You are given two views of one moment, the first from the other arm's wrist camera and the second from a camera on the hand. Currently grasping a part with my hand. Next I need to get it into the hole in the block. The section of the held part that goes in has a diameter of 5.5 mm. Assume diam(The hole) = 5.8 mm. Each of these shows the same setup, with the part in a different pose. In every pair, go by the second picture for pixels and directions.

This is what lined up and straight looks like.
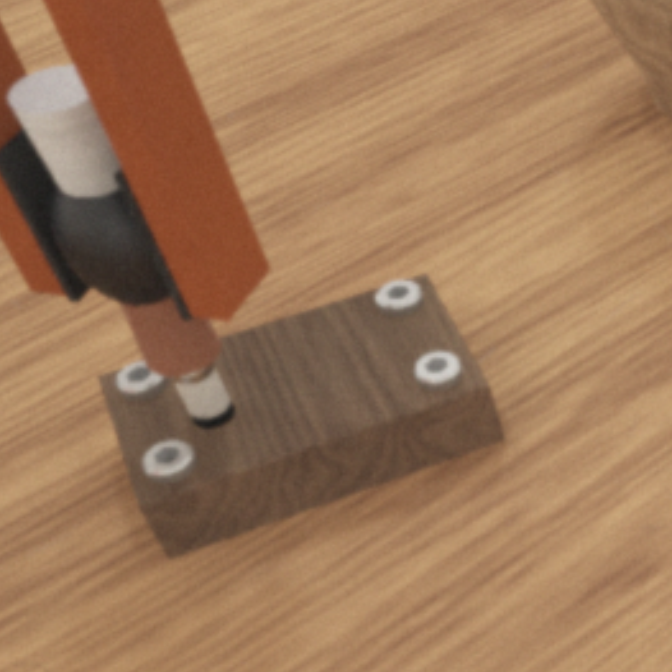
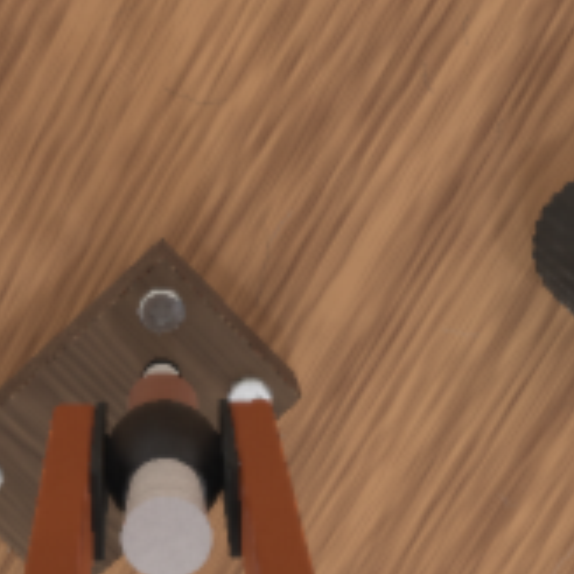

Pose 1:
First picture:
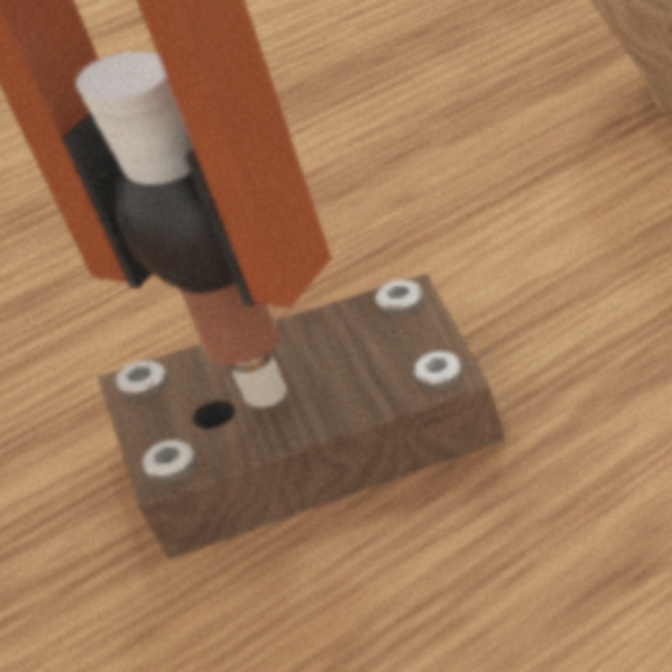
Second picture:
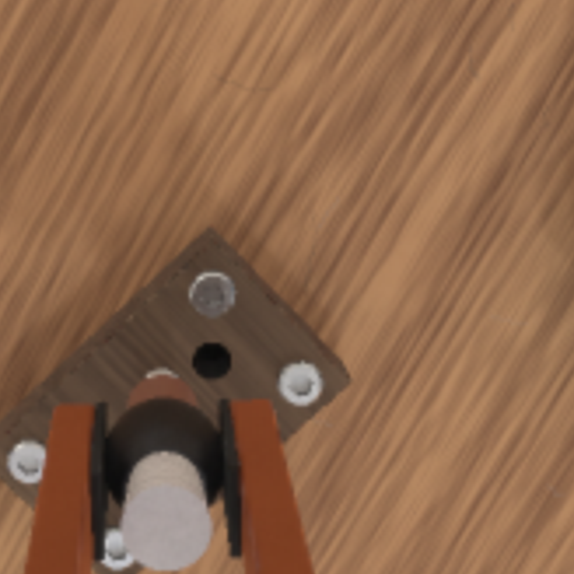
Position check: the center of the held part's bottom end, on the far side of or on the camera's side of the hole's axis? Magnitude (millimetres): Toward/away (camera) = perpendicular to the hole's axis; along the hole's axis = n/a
2 mm to the far side
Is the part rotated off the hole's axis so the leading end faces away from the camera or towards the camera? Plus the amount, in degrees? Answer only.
0 deg
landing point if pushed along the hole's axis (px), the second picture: (161, 380)
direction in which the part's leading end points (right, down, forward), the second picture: [0.03, -0.17, 0.98]
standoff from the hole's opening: 3 mm

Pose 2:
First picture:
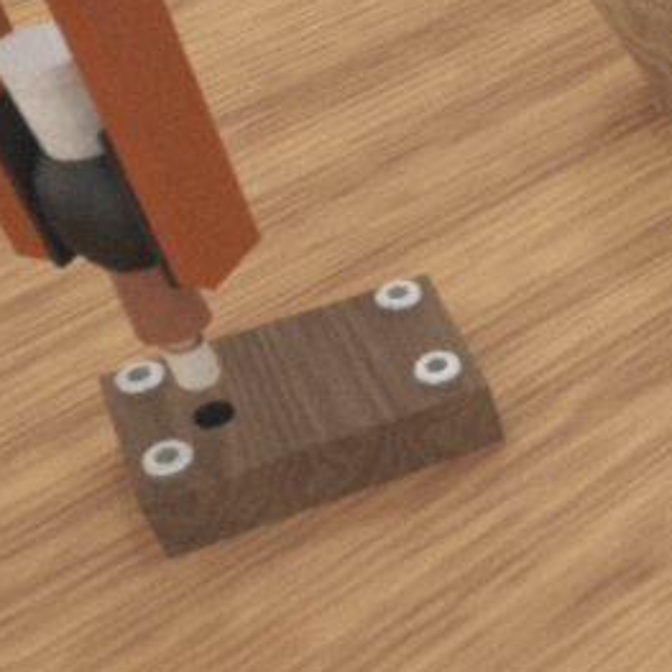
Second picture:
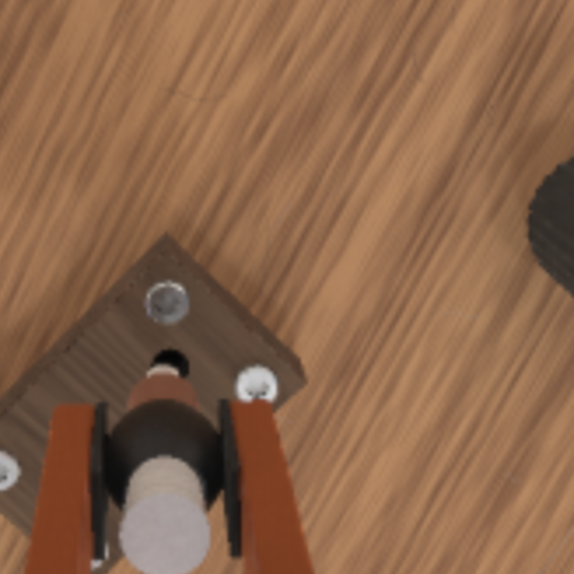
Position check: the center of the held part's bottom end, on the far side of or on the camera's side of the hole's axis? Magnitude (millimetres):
0 mm
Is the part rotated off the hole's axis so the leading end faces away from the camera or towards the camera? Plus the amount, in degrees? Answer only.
0 deg
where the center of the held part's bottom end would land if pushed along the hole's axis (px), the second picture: (162, 365)
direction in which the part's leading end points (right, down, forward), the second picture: [0.04, -0.21, 0.98]
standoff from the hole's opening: 8 mm

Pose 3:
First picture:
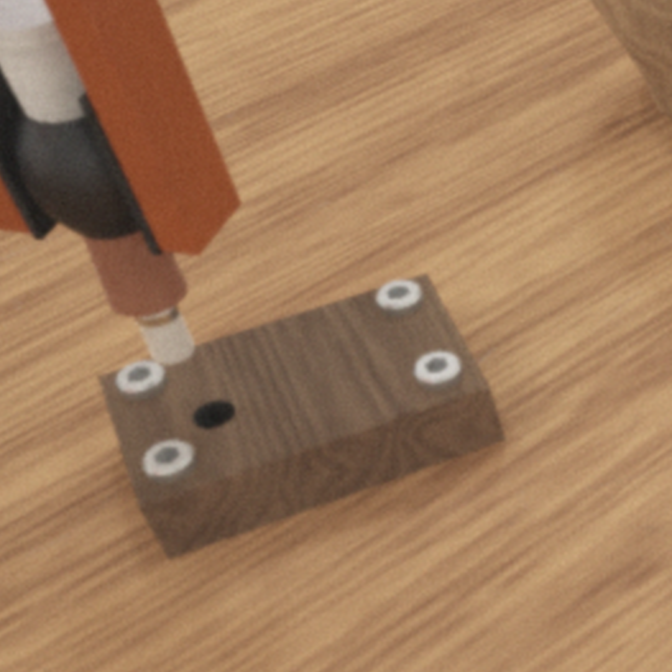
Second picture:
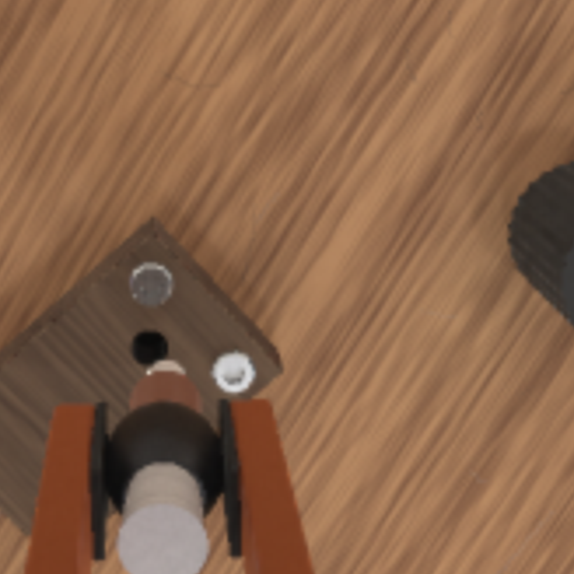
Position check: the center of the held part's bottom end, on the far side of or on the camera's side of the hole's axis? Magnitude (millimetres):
1 mm to the far side
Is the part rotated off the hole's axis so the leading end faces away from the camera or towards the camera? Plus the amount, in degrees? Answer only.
2 deg towards
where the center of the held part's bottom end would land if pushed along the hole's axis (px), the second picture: (165, 353)
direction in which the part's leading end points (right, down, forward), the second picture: [0.05, -0.24, 0.97]
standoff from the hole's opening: 10 mm

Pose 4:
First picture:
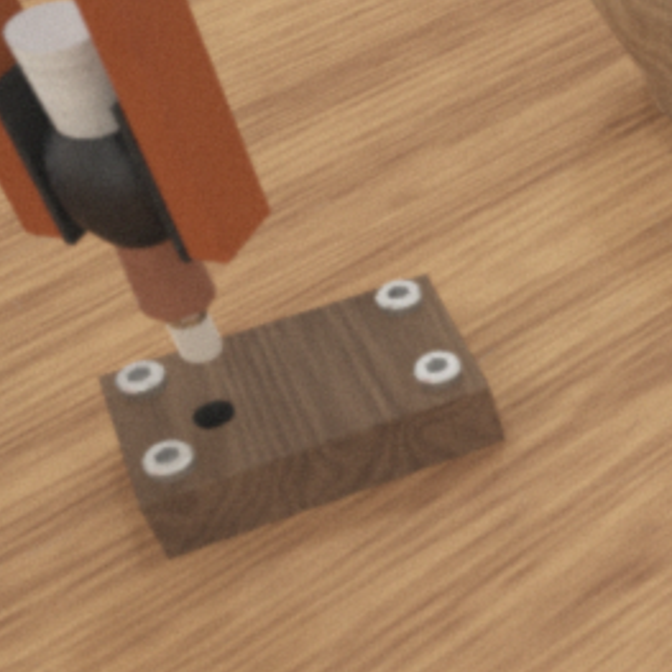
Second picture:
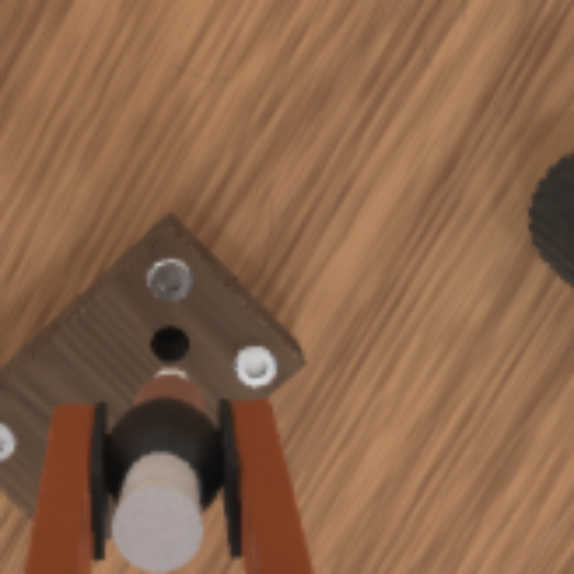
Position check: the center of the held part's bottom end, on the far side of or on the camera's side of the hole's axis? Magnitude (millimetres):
3 mm to the far side
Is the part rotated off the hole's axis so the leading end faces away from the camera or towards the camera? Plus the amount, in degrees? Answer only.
2 deg away
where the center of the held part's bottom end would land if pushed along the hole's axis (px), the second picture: (170, 364)
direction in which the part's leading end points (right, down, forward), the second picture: [0.08, -0.18, 0.98]
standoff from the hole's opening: 9 mm

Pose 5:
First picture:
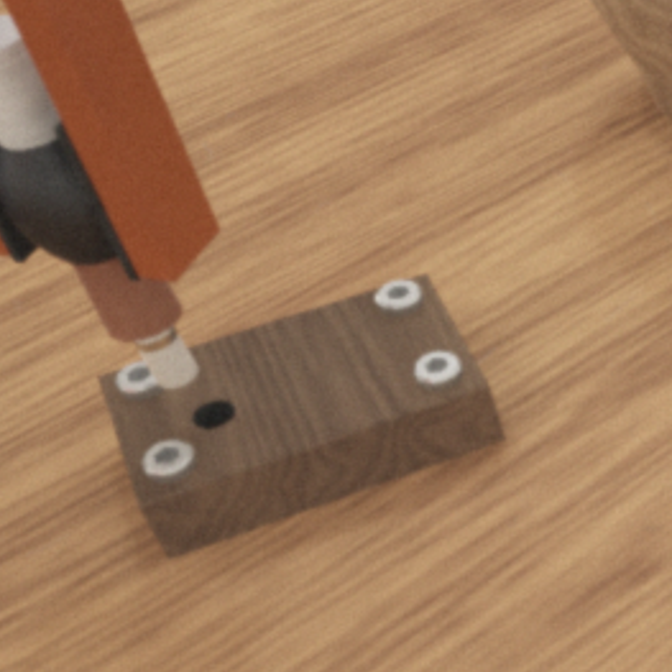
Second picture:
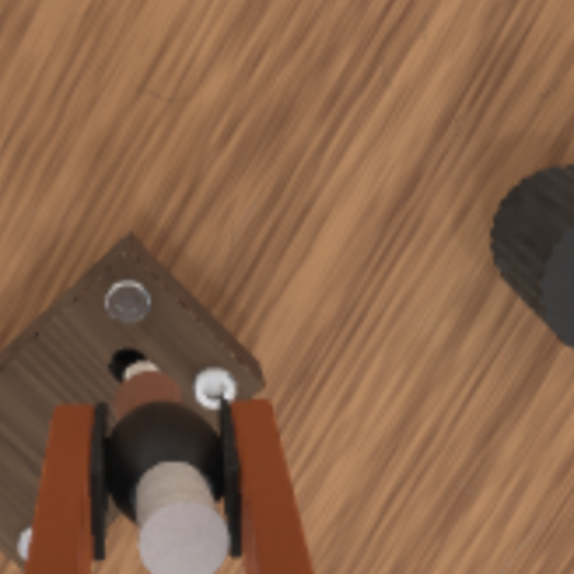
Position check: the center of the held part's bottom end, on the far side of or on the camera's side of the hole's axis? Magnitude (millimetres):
1 mm to the camera's side
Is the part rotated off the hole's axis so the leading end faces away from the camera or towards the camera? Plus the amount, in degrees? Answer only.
1 deg towards
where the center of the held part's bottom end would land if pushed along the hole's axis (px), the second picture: (142, 362)
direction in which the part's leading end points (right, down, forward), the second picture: [-0.07, -0.23, 0.97]
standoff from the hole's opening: 7 mm
